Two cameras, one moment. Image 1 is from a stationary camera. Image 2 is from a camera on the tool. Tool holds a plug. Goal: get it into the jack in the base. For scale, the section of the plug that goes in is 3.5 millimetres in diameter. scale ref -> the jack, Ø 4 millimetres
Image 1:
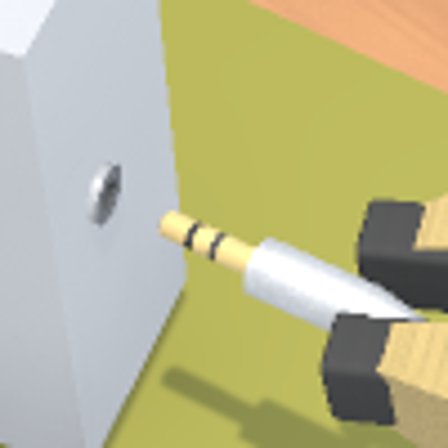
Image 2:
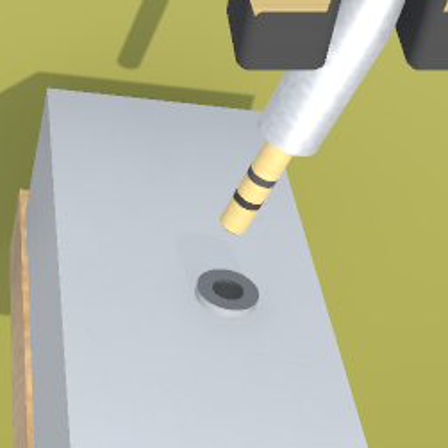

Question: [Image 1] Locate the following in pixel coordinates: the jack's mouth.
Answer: (108, 194)
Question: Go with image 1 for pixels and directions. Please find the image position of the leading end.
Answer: (164, 222)
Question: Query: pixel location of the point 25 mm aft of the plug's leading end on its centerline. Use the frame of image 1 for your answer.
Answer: (337, 301)
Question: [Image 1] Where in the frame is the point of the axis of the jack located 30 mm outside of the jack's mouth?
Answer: (338, 262)
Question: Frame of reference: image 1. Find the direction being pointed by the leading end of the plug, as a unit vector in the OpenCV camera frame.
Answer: [-0.84, -0.39, 0.39]
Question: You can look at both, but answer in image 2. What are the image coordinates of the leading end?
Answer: (230, 226)
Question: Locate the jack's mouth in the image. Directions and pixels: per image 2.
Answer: (227, 289)
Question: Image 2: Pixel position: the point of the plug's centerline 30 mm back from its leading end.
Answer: (363, 11)
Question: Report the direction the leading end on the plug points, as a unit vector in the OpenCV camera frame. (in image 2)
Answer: [-0.31, 0.62, 0.72]
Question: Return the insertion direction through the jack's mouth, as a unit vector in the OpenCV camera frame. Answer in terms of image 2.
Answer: [-0.13, 0.68, 0.72]
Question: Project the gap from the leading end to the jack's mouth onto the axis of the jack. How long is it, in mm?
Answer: 6.7 mm
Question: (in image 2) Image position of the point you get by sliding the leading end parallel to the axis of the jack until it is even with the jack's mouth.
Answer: (216, 269)
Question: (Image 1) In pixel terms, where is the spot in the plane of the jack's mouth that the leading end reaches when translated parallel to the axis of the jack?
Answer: (114, 207)
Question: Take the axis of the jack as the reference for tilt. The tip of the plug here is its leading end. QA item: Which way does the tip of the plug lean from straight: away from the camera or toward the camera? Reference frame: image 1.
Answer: The tip leans 9° away from the camera.
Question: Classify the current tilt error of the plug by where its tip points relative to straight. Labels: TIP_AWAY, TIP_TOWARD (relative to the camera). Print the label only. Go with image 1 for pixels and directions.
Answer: TIP_AWAY
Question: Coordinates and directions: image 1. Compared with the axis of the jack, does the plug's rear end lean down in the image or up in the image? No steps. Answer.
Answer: Down
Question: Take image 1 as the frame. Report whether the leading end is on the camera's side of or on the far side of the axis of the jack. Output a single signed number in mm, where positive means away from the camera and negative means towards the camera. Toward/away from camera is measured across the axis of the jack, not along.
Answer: 3.5
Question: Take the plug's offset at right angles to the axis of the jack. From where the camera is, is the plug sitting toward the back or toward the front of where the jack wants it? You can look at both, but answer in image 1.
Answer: back
